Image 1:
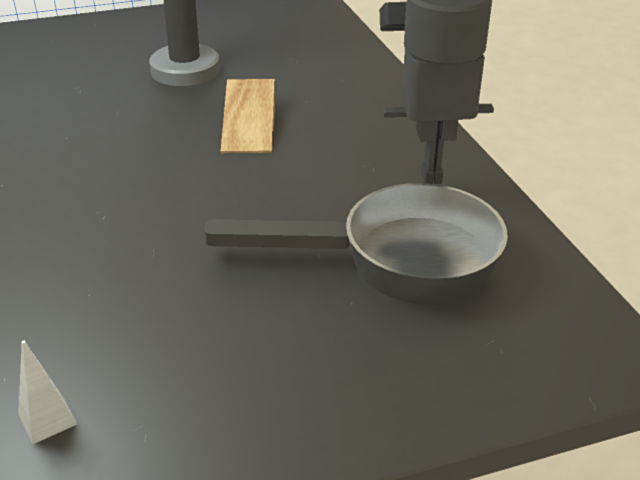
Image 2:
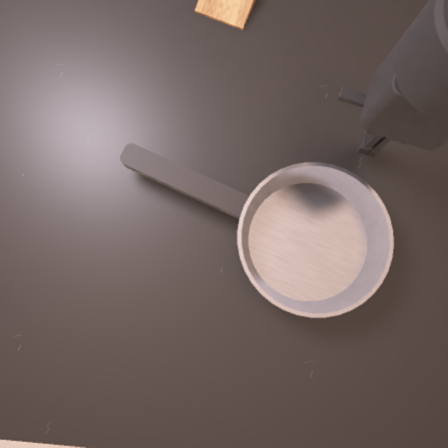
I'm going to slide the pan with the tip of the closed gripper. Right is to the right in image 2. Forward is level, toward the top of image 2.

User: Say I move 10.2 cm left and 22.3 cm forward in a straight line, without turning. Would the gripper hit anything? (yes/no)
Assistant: yes
